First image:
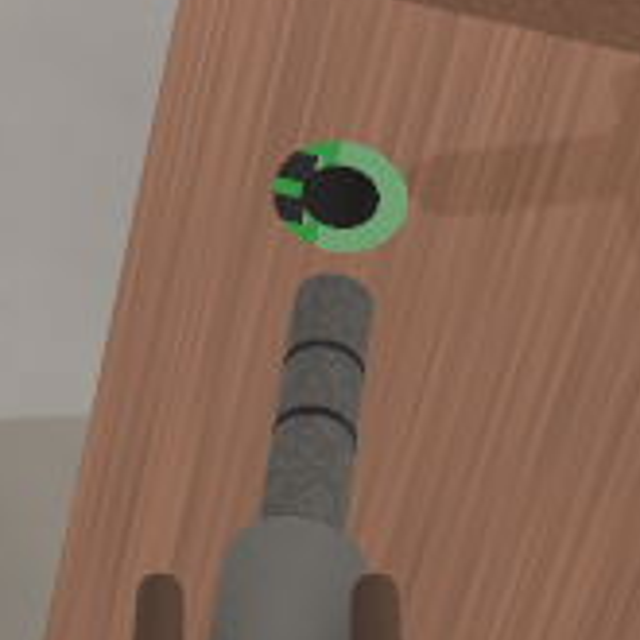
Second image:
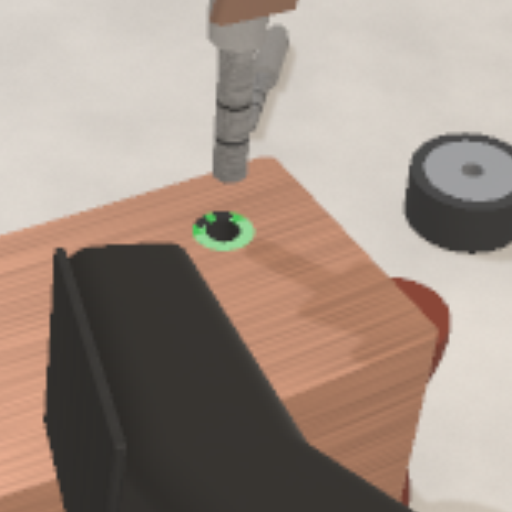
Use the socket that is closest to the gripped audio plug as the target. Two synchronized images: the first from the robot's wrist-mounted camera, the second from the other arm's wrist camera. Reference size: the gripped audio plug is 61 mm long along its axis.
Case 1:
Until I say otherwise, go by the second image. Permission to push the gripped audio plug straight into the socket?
Not yet. Move the gripped audio plug 0.5 mm away from the viewer. Then push it straight in.
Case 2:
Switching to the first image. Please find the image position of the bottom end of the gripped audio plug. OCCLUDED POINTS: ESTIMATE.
x=334, y=296
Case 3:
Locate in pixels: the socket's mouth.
x=340, y=196
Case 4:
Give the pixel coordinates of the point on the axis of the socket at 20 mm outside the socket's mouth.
x=317, y=351
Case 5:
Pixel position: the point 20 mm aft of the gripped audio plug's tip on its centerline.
x=309, y=471
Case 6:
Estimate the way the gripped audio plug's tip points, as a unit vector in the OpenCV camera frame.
[0.11, -0.47, 0.88]
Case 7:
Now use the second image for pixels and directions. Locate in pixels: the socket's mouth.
x=223, y=230
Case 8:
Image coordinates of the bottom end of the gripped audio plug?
x=229, y=176
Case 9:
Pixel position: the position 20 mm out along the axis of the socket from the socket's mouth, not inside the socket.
x=228, y=144
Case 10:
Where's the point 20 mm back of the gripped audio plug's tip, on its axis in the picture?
x=235, y=84
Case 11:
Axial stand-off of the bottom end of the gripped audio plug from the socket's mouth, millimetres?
13.2 mm
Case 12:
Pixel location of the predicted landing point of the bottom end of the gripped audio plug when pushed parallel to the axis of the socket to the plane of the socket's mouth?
x=225, y=232
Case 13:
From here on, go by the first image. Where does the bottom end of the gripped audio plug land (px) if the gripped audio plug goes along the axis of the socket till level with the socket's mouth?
x=348, y=197
